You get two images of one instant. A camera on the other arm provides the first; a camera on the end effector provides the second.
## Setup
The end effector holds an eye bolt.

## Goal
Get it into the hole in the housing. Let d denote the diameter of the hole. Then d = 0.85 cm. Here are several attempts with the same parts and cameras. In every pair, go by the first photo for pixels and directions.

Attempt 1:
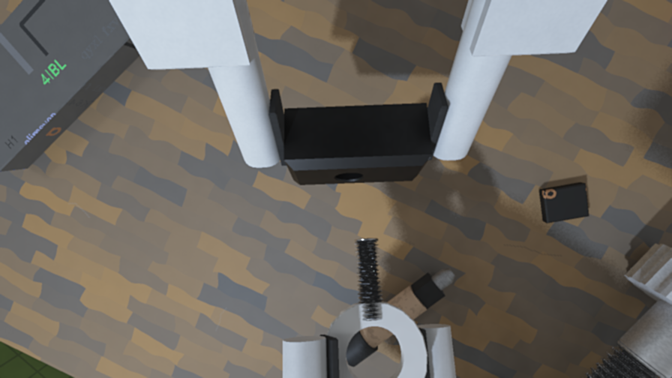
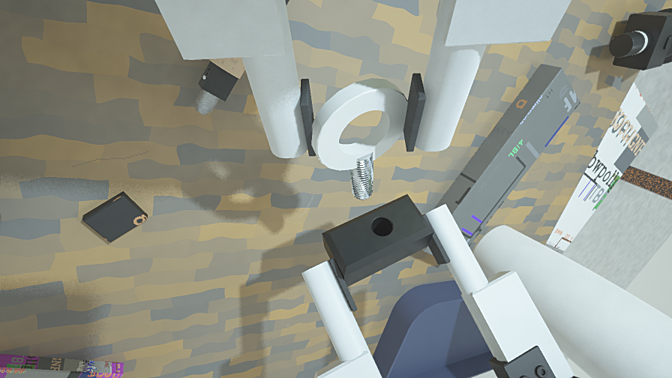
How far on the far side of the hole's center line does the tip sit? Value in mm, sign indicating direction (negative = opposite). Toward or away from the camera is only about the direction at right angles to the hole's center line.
9
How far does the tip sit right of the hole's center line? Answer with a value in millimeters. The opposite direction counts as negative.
4
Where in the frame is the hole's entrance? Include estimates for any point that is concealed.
[349, 177]

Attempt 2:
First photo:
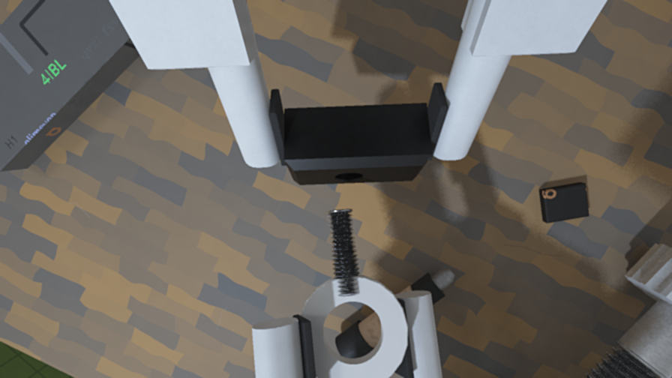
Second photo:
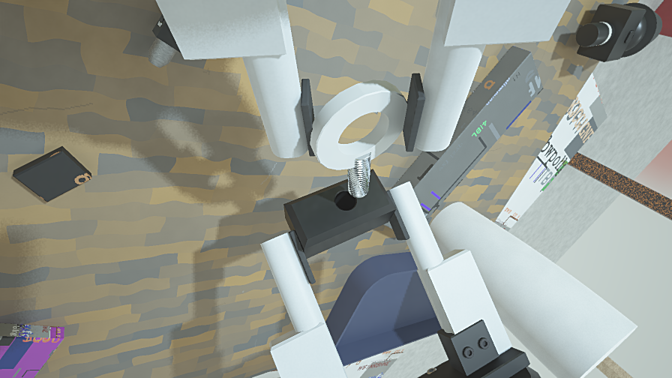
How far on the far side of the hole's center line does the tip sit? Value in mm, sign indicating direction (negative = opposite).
-2
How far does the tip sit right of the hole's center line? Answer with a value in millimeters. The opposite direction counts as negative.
-3
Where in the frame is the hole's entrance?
[349, 177]

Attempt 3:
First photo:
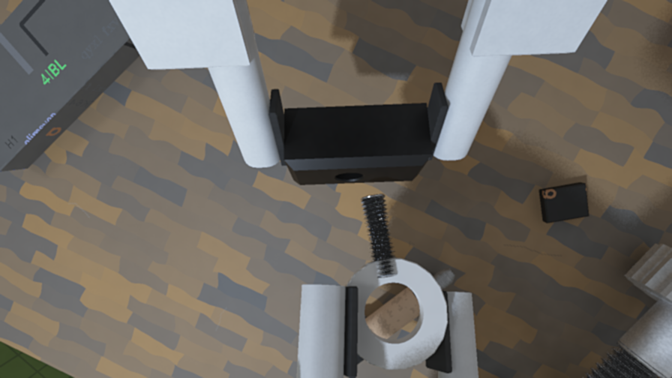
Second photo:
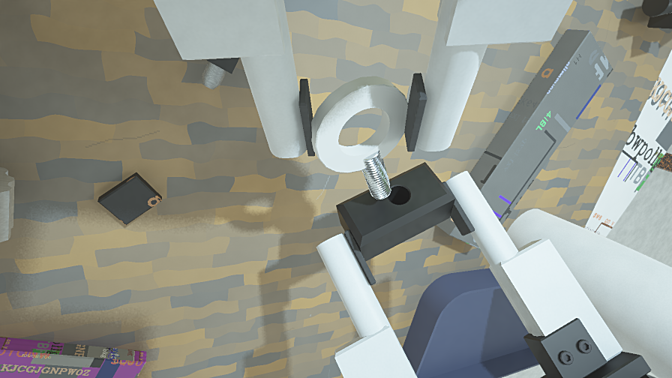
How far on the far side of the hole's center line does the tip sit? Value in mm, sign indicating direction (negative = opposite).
2
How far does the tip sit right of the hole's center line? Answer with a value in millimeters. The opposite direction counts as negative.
7
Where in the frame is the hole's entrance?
[349, 177]

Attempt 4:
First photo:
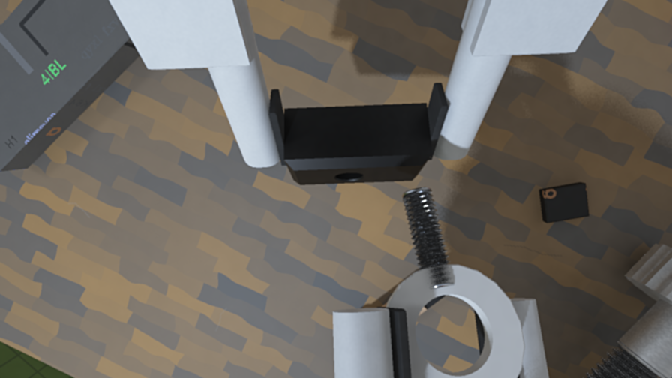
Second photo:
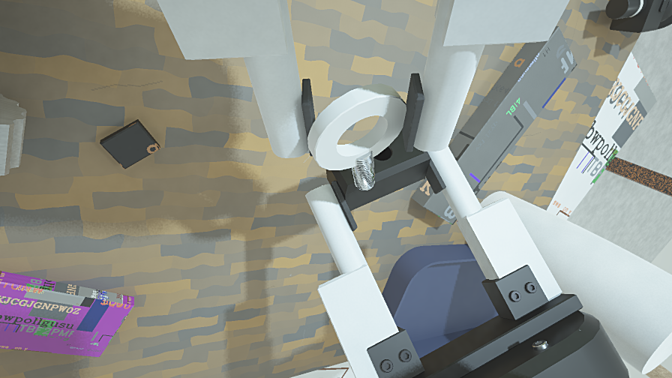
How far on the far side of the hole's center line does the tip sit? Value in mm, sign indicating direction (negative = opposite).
-13
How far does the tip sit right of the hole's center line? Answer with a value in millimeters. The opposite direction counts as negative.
18
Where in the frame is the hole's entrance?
[349, 177]

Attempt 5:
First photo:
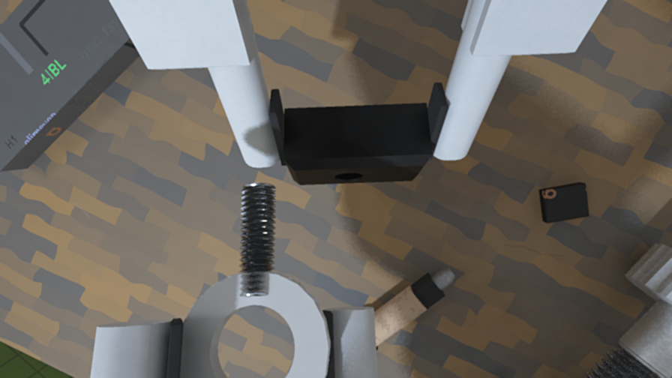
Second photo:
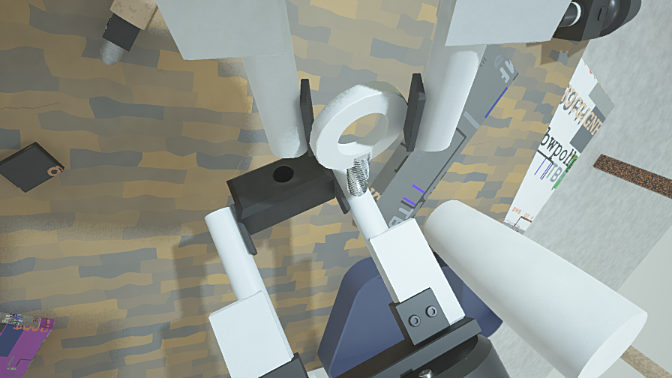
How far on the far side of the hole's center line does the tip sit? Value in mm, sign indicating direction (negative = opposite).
-24
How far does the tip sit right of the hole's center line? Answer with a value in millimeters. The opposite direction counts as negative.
-24
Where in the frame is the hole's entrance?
[349, 177]

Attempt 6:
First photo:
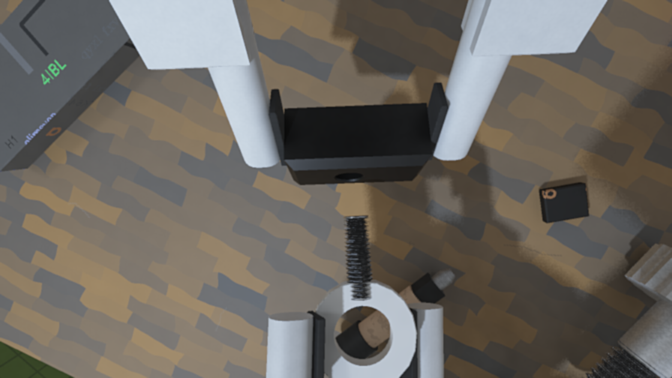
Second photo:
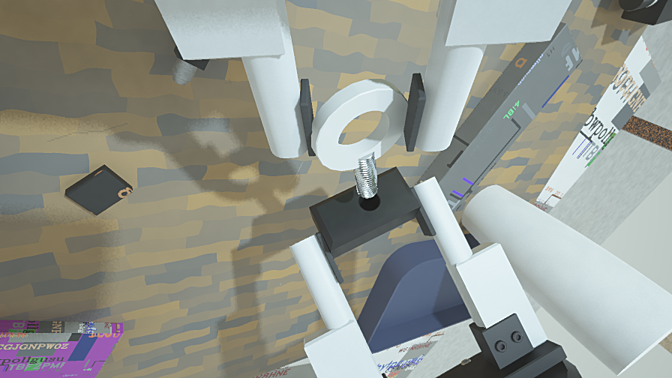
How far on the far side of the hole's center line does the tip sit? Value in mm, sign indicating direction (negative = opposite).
0
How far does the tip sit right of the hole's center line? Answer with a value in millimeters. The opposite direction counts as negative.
1
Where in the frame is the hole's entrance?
[349, 177]
